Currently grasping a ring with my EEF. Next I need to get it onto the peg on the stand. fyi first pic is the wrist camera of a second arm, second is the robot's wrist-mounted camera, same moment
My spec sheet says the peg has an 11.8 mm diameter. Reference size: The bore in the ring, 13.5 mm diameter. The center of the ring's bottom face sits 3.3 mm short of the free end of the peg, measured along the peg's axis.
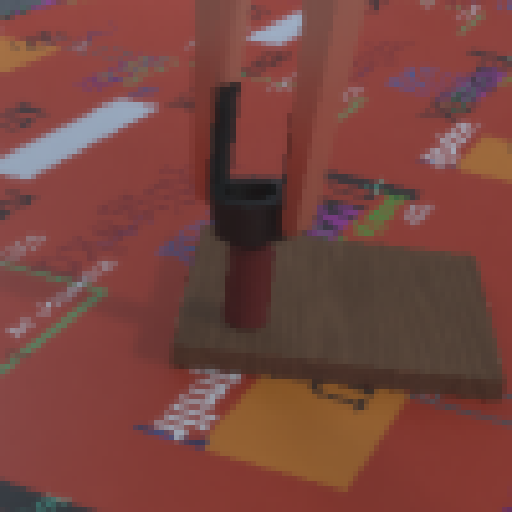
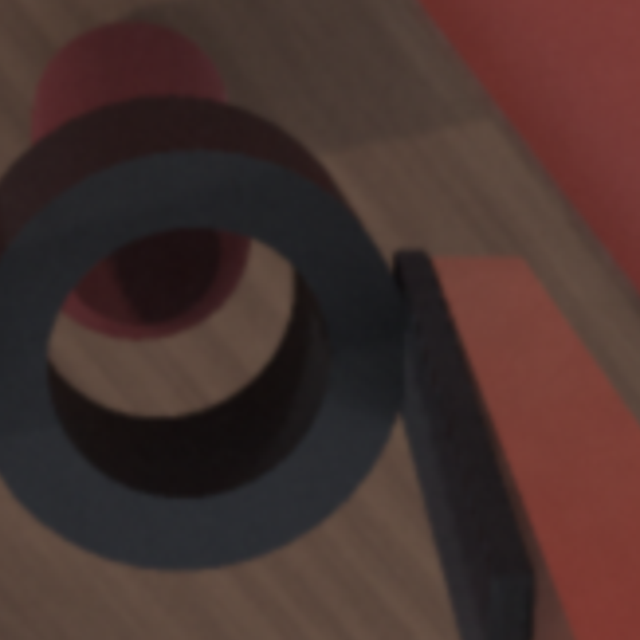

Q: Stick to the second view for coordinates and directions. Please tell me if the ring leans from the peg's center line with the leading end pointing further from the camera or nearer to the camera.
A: Further

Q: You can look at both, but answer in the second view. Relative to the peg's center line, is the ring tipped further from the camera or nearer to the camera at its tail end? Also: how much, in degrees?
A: Nearer, 5.1°

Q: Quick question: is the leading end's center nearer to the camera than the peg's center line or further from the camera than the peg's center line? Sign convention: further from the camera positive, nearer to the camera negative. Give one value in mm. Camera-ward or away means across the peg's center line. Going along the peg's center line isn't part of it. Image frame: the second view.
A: 1

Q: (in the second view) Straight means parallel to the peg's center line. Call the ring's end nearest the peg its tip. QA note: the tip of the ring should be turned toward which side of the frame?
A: Right

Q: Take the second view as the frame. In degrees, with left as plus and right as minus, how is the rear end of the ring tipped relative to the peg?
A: -5.2°

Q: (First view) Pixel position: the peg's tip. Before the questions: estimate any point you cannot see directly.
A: (253, 243)

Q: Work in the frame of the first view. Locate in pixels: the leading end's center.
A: (253, 229)

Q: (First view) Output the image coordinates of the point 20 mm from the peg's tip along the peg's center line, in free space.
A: (261, 168)

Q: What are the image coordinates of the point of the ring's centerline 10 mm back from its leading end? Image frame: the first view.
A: (252, 192)

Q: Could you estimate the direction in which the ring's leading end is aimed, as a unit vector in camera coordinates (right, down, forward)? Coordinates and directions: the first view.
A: [-0.01, 0.86, 0.51]

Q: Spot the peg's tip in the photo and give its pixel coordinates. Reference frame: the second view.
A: (140, 251)

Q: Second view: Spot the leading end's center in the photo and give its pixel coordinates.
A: (162, 292)

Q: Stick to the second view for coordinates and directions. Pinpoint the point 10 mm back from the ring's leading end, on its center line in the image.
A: (188, 360)

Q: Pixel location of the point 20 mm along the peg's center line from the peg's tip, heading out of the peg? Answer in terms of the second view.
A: (154, 431)

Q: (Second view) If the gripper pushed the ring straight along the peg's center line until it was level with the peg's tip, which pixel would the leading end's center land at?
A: (160, 265)

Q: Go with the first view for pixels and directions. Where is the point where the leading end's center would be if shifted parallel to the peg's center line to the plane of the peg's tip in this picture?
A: (252, 241)

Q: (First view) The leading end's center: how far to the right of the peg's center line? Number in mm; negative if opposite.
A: 0
